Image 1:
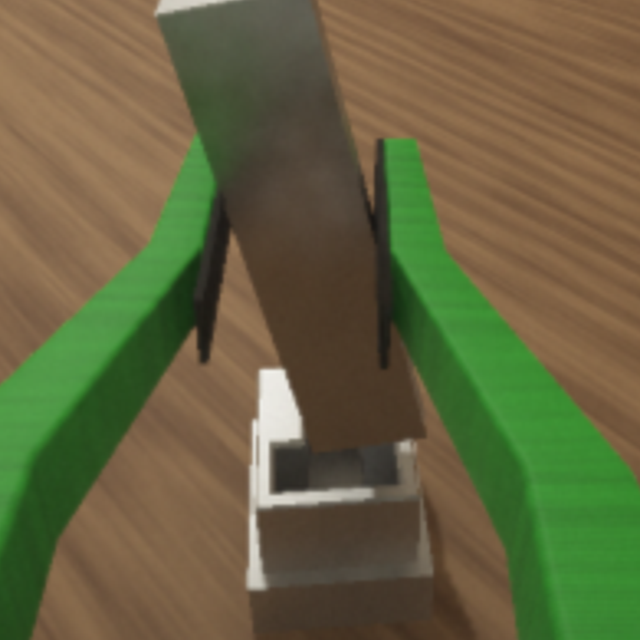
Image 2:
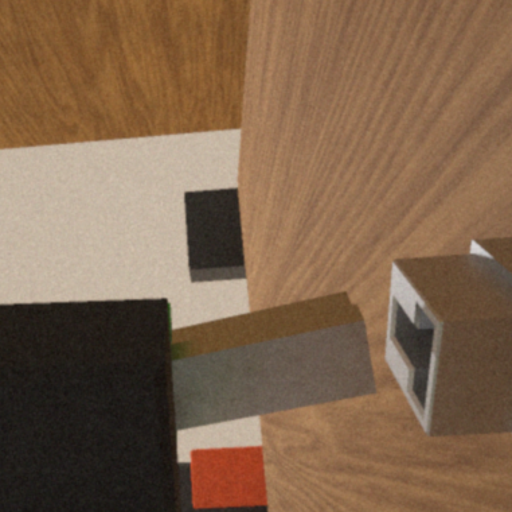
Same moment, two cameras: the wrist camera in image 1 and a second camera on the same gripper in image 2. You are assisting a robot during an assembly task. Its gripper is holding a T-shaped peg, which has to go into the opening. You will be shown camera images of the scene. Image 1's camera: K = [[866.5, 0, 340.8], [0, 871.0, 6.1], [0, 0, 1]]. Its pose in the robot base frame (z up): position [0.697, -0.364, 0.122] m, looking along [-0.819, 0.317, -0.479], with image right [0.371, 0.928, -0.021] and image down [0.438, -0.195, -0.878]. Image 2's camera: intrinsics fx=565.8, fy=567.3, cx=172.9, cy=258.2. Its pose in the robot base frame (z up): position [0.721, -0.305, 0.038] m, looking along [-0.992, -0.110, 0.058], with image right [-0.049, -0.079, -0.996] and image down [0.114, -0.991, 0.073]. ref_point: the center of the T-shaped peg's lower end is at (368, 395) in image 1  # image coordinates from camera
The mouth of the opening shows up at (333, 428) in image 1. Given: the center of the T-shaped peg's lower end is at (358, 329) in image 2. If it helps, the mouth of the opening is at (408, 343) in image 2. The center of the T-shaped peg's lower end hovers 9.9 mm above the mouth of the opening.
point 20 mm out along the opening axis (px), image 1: (330, 336)
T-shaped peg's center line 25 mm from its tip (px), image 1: (330, 268)
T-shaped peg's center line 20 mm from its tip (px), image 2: (249, 352)
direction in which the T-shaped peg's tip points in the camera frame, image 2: [0.96, -0.23, -0.17]
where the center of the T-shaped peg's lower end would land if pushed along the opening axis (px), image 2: (415, 325)
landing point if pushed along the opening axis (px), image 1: (369, 440)
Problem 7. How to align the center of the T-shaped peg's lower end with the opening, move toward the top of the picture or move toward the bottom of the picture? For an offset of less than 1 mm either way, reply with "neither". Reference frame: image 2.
down
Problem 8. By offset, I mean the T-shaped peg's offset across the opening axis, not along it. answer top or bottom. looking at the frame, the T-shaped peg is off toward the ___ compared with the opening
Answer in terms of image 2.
top
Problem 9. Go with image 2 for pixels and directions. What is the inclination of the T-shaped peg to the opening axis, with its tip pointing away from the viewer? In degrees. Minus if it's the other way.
-8
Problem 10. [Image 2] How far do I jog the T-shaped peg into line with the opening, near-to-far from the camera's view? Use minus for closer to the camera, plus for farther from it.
+4.9 mm
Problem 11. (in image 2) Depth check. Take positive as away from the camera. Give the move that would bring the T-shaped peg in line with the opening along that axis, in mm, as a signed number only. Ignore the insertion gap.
+4.9
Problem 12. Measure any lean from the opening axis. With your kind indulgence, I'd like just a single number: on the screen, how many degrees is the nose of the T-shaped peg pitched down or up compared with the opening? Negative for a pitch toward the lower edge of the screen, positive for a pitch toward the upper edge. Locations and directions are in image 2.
+8°
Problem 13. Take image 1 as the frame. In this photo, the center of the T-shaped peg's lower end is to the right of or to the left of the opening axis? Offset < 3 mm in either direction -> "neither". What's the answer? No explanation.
right
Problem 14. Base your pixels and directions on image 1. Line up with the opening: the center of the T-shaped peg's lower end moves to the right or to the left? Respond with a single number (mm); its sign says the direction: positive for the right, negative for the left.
-5.3
